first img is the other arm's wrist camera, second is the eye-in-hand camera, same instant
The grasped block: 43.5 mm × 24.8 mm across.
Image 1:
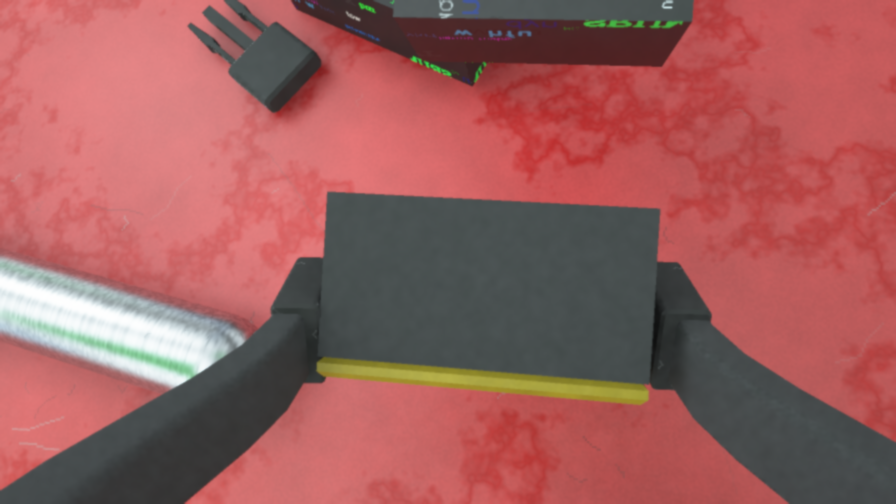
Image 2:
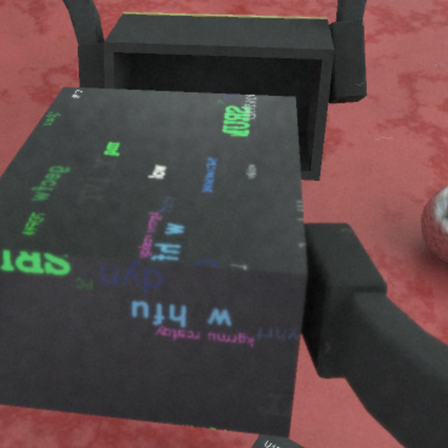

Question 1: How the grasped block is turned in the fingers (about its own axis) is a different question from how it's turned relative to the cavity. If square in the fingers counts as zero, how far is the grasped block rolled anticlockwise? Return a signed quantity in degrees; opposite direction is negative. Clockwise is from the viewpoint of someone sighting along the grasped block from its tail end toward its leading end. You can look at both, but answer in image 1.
0.3

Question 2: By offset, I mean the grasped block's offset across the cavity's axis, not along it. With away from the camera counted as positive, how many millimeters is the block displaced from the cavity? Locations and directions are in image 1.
-1.5 mm

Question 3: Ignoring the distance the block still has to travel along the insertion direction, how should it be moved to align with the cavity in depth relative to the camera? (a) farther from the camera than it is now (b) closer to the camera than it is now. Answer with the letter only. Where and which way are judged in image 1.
a
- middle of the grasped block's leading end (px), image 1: [538, 44]
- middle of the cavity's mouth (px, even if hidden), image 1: [495, 205]
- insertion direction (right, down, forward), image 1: [-0.06, 1.00, 0.02]
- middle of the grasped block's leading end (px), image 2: [175, 152]
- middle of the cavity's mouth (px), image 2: [213, 112]
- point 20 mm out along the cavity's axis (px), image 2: [206, 146]
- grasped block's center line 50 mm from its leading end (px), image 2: [137, 290]
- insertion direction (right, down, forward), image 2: [0.19, -0.45, 0.87]
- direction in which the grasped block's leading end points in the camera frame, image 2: [0.19, -0.45, 0.87]
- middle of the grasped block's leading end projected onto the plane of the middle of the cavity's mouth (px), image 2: [187, 105]
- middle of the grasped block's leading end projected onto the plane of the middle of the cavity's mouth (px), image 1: [528, 206]
